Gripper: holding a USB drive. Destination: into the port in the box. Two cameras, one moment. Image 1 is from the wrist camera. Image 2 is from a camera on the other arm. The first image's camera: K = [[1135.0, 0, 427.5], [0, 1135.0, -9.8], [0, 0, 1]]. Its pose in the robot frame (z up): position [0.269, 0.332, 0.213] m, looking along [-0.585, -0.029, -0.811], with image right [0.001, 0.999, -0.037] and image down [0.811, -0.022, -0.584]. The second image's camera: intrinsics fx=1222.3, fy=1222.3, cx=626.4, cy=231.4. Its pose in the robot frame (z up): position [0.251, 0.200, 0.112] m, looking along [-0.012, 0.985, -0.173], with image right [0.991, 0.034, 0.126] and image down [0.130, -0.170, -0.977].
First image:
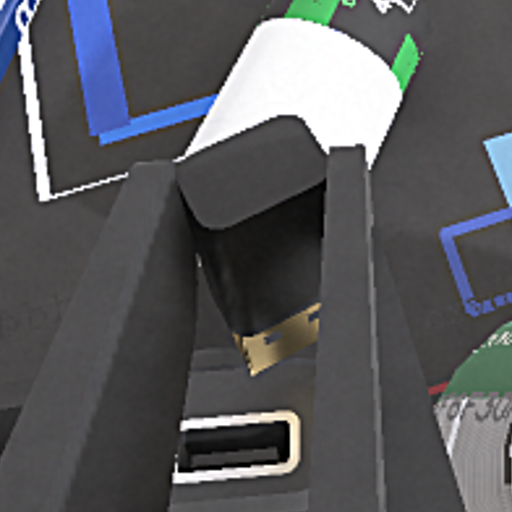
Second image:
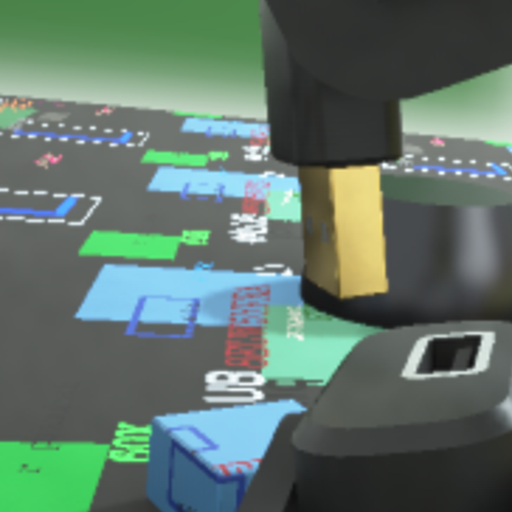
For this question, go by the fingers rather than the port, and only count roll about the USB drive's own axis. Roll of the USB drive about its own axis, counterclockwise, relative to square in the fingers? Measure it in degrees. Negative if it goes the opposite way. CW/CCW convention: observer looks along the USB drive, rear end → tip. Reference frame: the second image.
25.7
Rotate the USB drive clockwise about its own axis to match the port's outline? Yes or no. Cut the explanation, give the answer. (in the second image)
Yes
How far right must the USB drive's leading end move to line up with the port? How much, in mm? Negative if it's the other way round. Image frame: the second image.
8.8
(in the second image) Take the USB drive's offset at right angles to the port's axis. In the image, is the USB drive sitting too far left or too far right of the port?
Left
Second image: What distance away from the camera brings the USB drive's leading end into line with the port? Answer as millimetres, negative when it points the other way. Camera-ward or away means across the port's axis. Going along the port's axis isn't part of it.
-8.5
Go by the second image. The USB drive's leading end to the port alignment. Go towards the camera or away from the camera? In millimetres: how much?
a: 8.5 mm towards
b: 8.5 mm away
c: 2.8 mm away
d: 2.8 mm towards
a
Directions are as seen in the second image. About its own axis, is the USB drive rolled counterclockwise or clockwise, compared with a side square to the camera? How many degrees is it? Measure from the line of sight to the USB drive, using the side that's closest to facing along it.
Counterclockwise, 15.1°
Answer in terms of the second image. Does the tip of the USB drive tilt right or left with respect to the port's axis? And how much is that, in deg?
Left, 2.4°
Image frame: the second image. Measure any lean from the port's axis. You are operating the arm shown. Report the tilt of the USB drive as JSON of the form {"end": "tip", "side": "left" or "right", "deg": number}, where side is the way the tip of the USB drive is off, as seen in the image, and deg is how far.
{"end": "tip", "side": "left", "deg": 2.4}
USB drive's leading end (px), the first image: [291, 335]
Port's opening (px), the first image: [233, 446]
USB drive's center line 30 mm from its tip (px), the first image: [256, 184]
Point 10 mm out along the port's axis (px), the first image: [219, 403]
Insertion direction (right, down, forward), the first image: [0.03, 0.73, 0.68]
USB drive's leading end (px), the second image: [345, 286]
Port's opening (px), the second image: [450, 353]
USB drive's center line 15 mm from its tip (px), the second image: [334, 127]
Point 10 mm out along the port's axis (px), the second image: [439, 244]
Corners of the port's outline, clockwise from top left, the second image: [429, 338], [483, 334], [474, 370], [413, 375]
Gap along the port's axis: 5.6 mm
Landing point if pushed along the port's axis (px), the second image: [351, 343]
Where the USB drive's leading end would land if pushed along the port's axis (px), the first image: [296, 359]
